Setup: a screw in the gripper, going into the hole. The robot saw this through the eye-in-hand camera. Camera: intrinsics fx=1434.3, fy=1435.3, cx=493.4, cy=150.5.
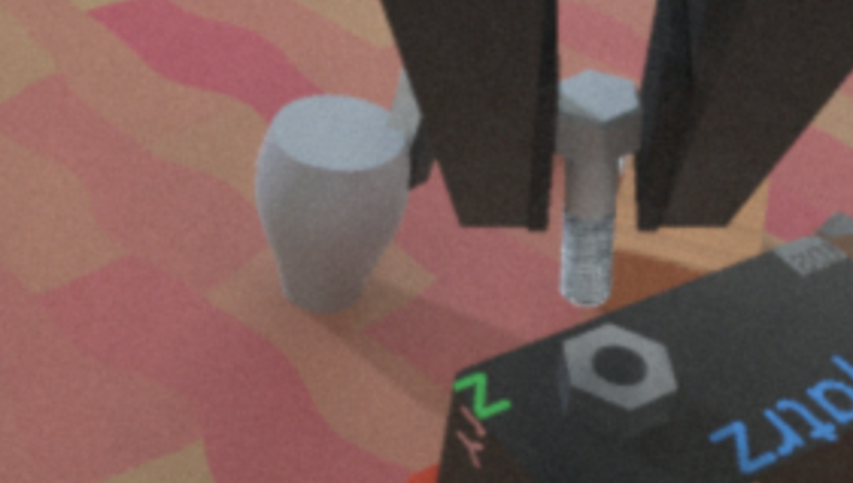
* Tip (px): [585, 289]
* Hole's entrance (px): [619, 365]
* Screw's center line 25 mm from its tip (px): [594, 116]
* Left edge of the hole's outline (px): [590, 357]
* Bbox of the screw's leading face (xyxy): [560, 272, 610, 307]
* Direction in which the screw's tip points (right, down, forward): [0.00, 0.79, 0.61]
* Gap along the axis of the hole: 7.0 mm
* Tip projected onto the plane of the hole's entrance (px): [574, 334]

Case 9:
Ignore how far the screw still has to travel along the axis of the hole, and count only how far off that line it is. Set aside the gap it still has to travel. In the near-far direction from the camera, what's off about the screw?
It's too far from the camera.

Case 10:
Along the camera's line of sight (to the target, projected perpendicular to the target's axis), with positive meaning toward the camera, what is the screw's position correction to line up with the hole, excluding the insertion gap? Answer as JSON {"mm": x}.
{"mm": 3.2}

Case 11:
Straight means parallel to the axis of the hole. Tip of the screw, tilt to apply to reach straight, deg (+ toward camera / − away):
5°

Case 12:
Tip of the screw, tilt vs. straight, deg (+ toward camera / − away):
-5°

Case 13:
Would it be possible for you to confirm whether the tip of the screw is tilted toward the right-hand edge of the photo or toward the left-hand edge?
It is tilted toward the right-hand edge.
